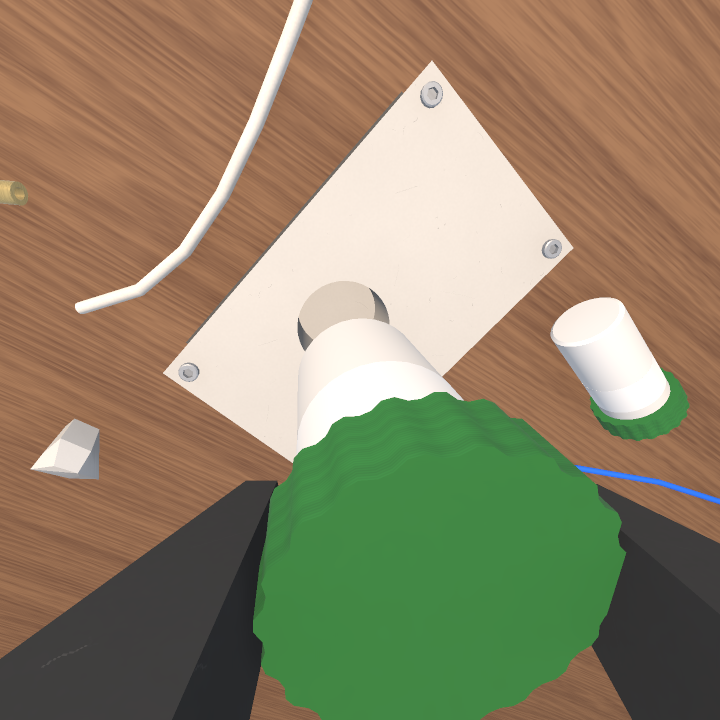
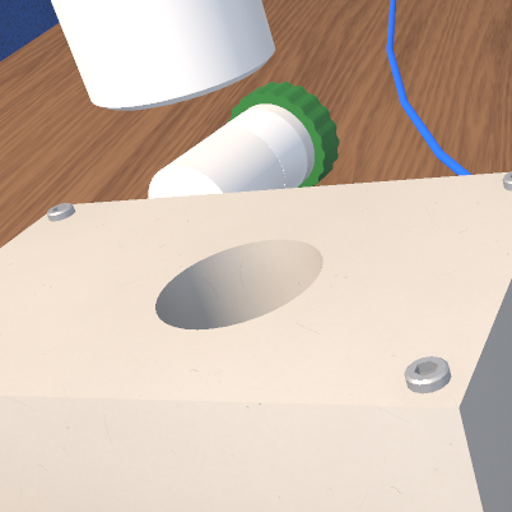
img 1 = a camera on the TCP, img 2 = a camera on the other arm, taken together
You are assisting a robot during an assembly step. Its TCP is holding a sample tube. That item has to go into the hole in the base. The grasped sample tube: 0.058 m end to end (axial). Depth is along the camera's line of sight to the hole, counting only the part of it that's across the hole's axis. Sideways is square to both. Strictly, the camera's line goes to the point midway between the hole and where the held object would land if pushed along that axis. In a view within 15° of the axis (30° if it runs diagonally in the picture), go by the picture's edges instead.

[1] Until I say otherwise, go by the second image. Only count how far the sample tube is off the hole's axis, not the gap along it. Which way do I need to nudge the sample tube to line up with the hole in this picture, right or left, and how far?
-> Left, 2.5 mm
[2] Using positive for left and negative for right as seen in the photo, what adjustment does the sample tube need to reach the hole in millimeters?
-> +2.5 mm
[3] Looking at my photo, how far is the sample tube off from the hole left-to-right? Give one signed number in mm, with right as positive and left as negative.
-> +2.5 mm
